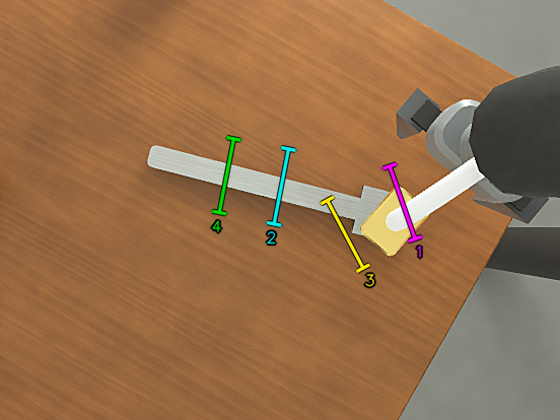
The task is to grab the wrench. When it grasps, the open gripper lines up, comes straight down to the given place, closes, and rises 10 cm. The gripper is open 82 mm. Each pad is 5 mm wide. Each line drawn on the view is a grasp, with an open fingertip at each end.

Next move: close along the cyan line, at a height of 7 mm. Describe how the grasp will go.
It's held firmly, and lifts cleanly.
